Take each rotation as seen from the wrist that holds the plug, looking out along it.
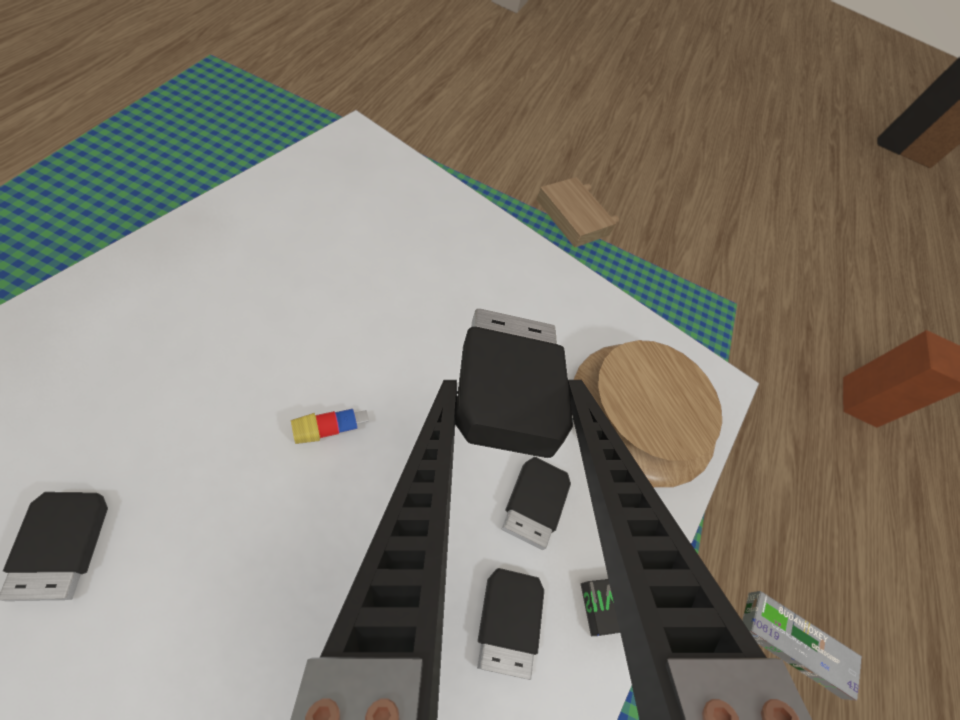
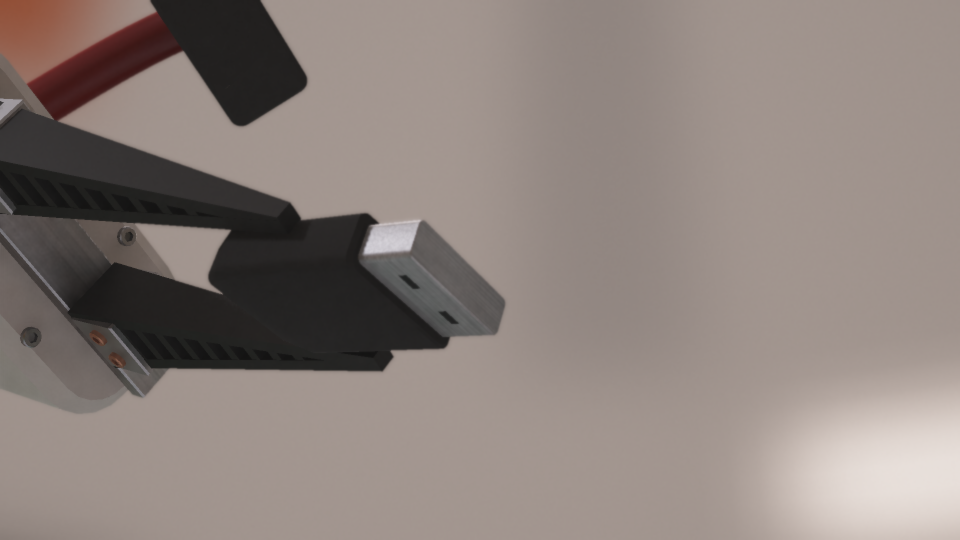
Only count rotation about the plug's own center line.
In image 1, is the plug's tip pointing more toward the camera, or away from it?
Away
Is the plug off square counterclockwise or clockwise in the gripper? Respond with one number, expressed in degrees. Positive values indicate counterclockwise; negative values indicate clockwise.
-14
